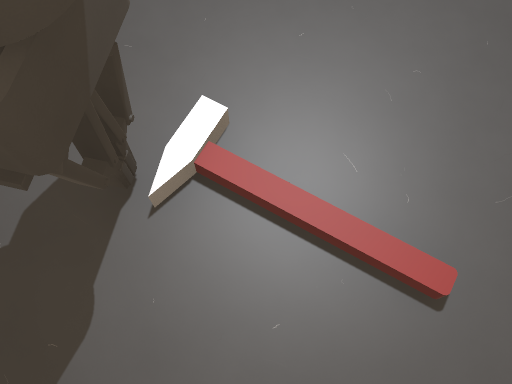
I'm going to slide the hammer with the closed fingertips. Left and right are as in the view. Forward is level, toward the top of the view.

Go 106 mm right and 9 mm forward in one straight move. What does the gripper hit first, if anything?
The hammer
